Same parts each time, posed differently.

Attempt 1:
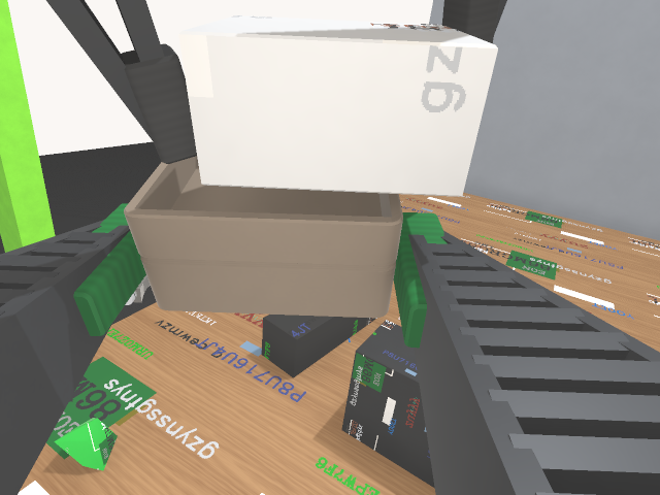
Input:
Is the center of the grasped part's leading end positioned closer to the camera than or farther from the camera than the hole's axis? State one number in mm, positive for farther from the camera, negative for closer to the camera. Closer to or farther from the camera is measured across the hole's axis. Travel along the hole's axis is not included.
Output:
-3.4

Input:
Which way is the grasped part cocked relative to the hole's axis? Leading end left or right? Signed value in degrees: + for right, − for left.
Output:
-1

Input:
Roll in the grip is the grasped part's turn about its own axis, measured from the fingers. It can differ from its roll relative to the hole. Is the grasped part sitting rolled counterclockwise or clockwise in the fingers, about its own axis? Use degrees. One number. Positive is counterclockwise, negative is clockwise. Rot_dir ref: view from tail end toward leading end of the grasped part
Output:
-28
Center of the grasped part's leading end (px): (333,155)

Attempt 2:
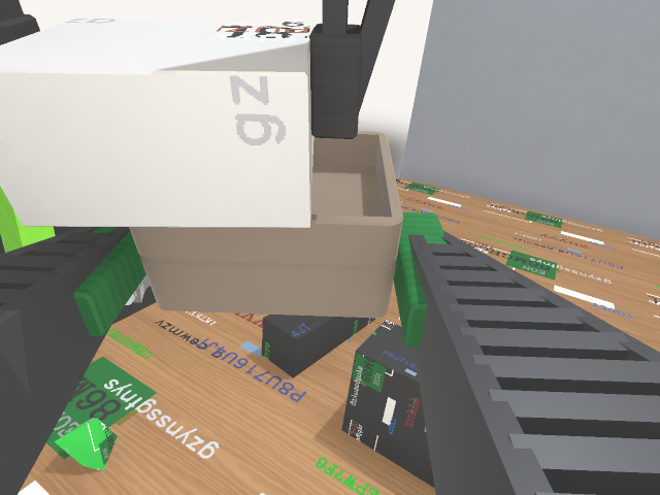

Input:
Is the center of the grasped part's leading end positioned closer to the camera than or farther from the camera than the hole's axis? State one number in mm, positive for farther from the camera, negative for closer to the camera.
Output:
-7.1

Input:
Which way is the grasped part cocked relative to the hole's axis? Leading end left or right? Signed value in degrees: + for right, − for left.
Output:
0

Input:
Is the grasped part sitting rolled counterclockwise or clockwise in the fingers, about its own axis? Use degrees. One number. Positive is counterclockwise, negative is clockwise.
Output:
5
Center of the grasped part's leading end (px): (195,175)

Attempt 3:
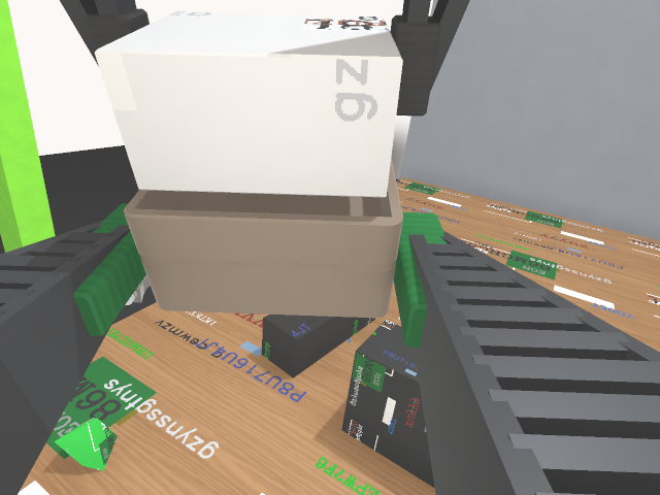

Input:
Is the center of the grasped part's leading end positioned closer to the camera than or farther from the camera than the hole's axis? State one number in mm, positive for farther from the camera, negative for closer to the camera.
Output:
0.0

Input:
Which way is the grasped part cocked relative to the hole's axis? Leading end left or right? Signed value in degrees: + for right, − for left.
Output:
0

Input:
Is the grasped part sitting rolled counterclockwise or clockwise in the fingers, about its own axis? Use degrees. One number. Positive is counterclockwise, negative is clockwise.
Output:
0
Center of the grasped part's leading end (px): (275,152)

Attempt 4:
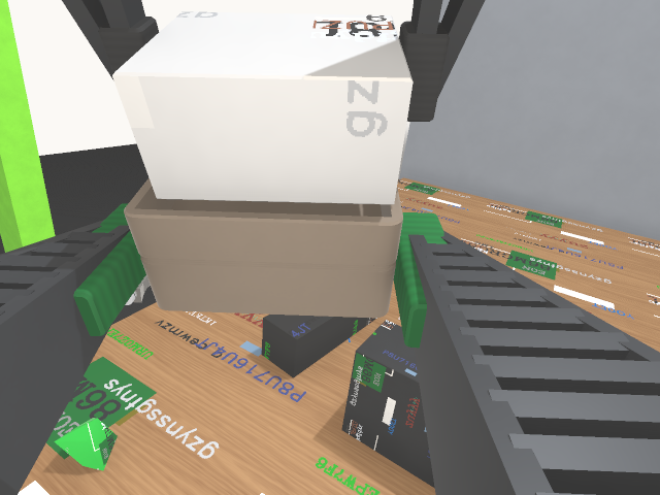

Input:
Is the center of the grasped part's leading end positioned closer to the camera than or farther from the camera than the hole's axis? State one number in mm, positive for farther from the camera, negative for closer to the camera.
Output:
1.3

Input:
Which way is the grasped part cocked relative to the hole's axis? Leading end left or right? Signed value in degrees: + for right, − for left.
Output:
1

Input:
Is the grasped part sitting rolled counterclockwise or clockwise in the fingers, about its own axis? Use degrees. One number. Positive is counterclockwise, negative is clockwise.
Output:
0
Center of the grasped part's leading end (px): (285,154)

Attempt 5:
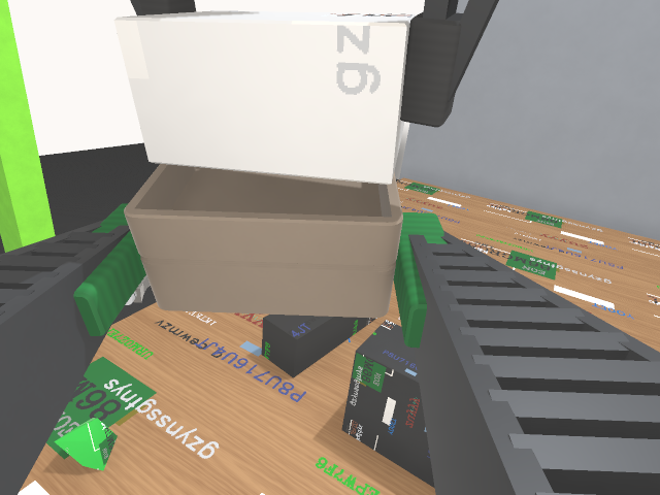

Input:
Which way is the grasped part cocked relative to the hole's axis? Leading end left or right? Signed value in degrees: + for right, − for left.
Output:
0

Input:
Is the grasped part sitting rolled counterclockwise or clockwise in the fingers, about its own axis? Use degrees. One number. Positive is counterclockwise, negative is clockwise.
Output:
13
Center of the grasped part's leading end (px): (292,143)

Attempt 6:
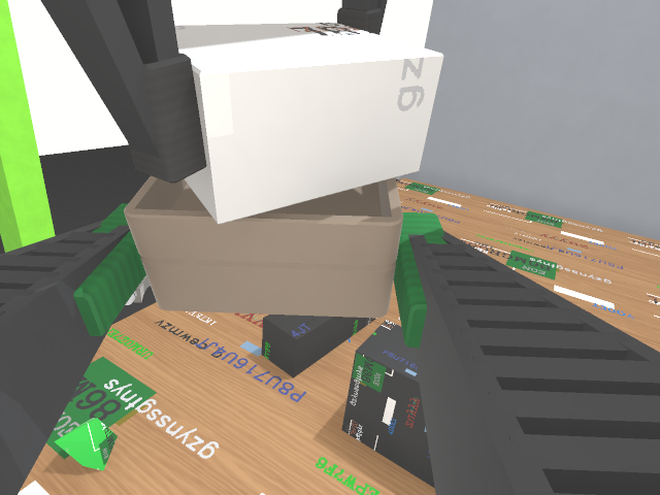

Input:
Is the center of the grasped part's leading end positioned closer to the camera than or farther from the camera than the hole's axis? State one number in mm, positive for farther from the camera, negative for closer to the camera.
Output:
-0.4

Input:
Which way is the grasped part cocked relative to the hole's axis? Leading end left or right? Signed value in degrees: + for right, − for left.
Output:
-3

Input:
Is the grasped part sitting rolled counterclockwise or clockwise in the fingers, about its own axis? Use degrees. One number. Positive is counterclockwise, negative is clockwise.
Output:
-27
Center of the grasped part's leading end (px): (288,159)

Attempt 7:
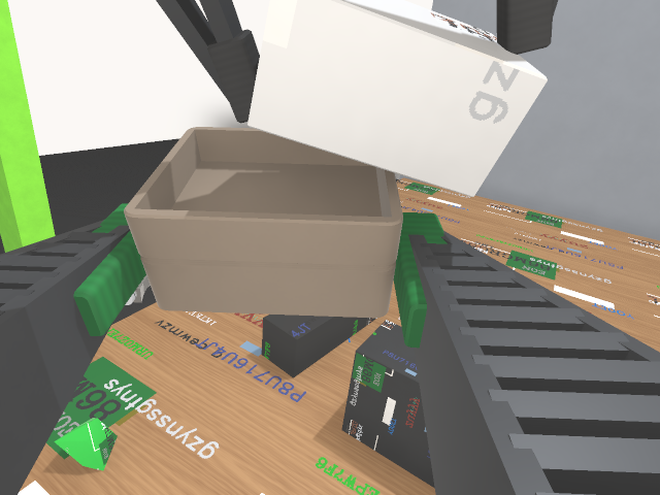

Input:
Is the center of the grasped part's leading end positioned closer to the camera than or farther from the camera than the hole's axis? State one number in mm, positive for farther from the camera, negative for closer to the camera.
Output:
5.0

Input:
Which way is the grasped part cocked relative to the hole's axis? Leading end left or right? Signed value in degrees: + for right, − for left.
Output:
-16

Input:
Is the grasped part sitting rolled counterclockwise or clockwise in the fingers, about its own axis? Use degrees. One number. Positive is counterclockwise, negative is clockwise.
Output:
0
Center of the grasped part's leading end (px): (364,128)

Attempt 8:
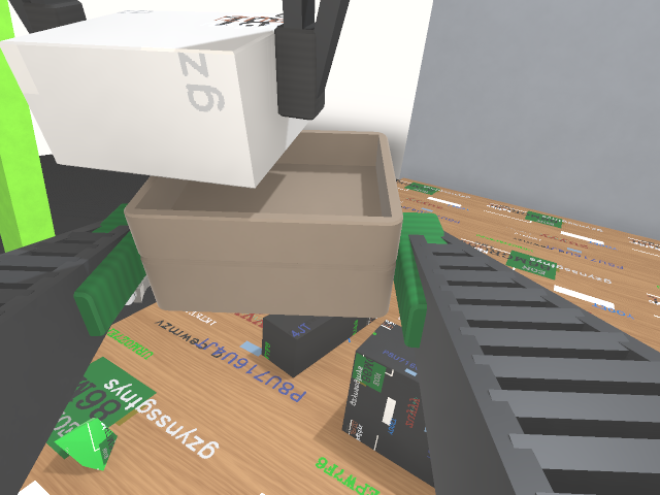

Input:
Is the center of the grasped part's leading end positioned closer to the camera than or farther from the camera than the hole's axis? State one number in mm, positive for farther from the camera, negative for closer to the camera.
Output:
11.1

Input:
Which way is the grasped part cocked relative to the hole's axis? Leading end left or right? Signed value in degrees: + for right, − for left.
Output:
2

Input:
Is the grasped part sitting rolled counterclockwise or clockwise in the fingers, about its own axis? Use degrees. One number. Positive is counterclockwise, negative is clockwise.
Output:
0
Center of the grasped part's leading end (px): (195,141)
